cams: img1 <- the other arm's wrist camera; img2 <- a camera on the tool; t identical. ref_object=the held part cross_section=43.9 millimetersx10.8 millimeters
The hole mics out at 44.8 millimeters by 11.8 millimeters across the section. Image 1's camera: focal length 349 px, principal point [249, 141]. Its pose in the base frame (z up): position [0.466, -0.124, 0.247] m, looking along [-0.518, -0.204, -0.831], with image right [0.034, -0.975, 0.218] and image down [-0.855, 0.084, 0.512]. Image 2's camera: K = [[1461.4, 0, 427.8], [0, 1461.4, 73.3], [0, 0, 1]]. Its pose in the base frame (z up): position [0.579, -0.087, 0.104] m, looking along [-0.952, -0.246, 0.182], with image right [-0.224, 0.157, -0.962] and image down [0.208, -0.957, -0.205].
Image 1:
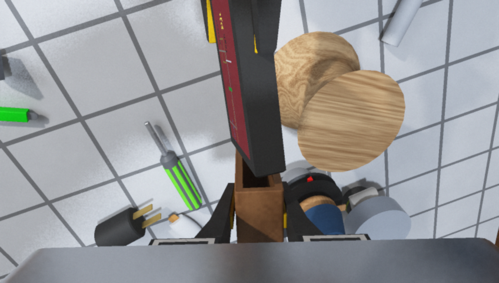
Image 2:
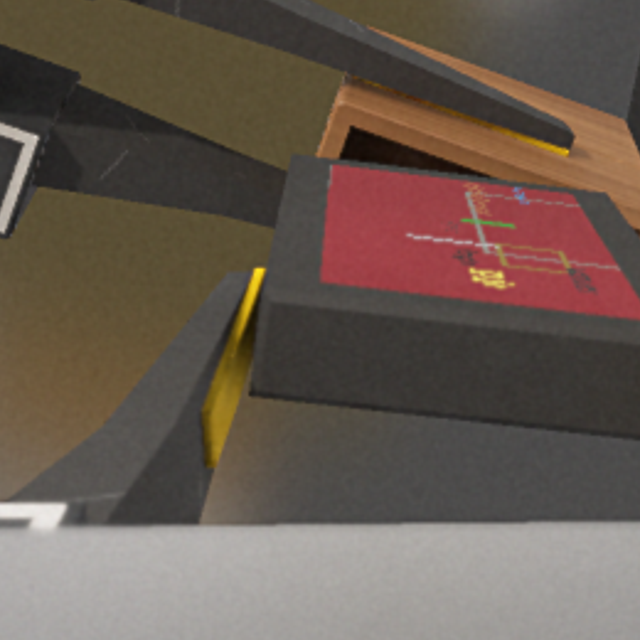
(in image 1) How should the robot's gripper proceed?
Tilt the held part's back end 5.8 deg right, pivoting on its leading end. Roll it 12.4 deg clockwise, as seen from its back end. Shift the held part 6.2 mm away from the camera. Then slide it straight in.
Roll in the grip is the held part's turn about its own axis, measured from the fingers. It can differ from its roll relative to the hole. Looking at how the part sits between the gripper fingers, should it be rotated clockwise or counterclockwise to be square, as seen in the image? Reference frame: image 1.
Counterclockwise
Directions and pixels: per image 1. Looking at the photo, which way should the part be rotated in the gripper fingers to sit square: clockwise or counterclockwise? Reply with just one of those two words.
counterclockwise
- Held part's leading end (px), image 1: [255, 156]
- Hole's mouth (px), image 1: [256, 162]
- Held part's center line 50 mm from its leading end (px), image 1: [237, 24]
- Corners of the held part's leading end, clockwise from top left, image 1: [234, 143], [253, 139], [282, 172], [258, 177]
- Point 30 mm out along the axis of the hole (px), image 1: [254, 91]
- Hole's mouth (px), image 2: [484, 215]
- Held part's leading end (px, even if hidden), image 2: [444, 209]
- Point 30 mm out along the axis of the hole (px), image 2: [487, 293]
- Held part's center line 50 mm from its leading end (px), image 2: [472, 322]
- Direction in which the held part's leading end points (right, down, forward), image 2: [-0.05, -0.15, 0.99]
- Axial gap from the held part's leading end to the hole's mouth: 5.6 mm
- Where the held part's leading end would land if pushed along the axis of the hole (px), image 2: [444, 197]
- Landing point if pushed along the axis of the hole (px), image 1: [255, 168]
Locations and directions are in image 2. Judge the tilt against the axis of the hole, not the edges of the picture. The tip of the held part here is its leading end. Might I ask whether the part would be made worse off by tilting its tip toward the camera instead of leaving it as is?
No
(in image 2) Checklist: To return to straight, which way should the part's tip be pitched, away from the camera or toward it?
The tip should be pitched 4.5° toward the camera.
